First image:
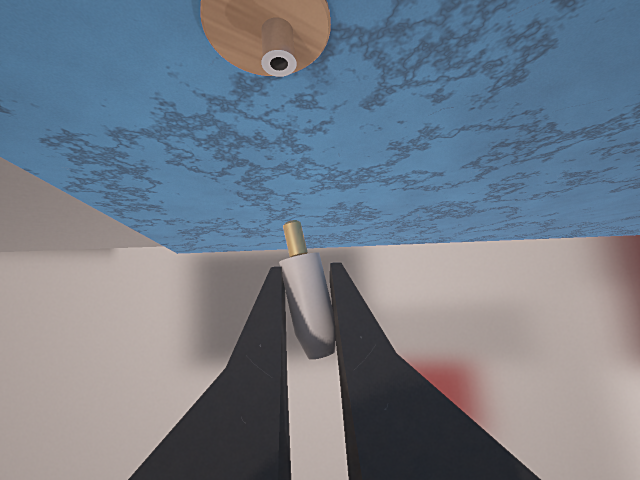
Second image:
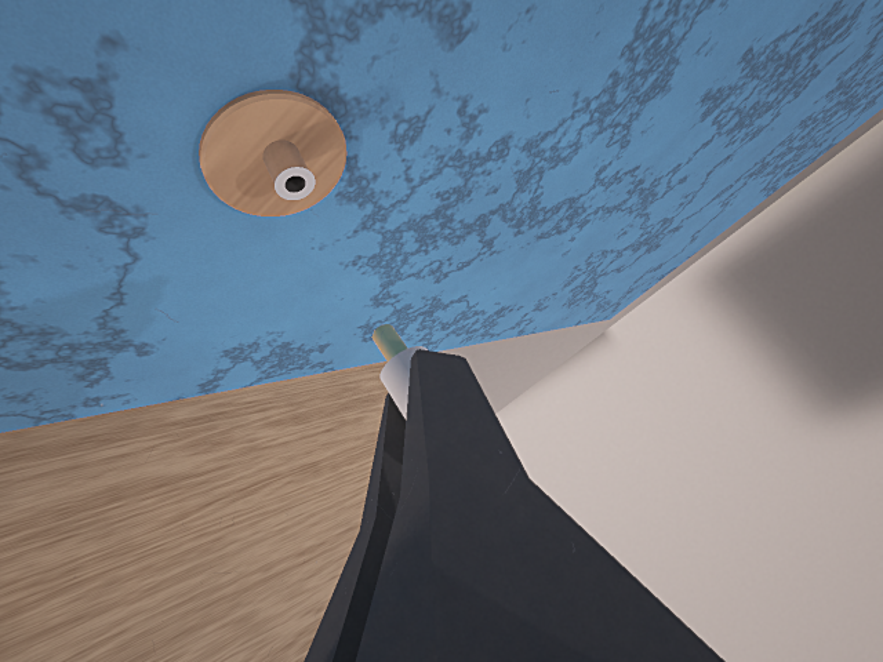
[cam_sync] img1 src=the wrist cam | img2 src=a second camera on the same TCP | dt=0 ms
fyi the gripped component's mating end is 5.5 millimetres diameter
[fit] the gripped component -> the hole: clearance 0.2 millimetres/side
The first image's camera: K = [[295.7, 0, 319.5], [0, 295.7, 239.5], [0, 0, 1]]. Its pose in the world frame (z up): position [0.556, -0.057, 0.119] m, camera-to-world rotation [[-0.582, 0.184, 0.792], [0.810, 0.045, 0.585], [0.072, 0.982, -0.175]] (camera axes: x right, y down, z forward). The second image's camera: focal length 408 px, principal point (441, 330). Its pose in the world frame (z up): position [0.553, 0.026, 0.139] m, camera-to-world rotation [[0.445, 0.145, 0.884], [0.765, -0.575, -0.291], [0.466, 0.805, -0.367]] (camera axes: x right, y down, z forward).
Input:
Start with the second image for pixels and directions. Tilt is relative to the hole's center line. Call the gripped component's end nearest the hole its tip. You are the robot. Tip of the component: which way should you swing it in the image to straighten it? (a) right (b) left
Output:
a
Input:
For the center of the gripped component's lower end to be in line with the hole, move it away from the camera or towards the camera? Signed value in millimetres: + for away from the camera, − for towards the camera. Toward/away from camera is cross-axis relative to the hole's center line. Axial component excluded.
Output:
0
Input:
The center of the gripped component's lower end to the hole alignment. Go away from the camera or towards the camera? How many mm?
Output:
0 mm
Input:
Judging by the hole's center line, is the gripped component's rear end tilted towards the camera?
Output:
yes
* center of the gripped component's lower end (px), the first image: (291, 221)
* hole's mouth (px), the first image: (279, 63)
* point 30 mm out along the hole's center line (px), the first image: (283, 150)
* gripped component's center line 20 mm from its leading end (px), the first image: (306, 287)
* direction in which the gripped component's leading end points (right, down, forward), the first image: [-0.23, -0.96, 0.14]
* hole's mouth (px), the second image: (295, 184)
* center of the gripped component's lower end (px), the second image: (381, 330)
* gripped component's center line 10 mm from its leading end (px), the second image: (402, 361)
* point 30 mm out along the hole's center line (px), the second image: (335, 264)
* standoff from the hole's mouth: 52 mm
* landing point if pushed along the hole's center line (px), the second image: (305, 181)
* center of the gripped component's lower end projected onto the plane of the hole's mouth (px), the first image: (282, 69)
